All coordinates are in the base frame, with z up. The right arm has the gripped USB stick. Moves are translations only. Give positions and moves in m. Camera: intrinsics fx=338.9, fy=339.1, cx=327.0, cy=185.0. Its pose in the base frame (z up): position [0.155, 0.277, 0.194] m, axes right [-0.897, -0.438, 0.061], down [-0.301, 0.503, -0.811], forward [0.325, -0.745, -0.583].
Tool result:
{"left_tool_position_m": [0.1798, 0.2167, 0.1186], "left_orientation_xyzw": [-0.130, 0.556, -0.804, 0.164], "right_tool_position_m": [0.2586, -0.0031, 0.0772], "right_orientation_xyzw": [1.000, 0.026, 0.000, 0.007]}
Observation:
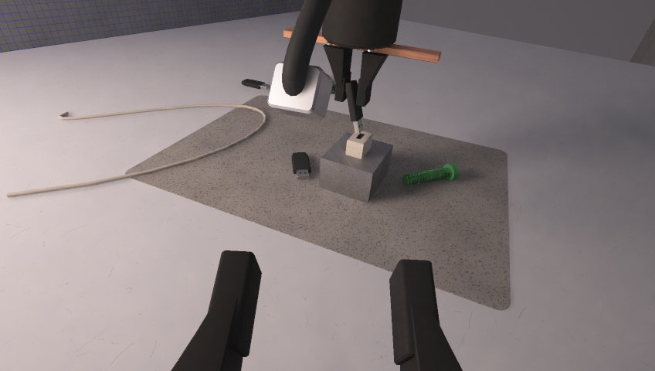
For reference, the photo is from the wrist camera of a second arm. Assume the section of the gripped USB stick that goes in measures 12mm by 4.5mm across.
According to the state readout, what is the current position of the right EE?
[0.2586, -0.0031, 0.0772]
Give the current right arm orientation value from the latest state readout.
[1.000, 0.026, 0.000, 0.007]
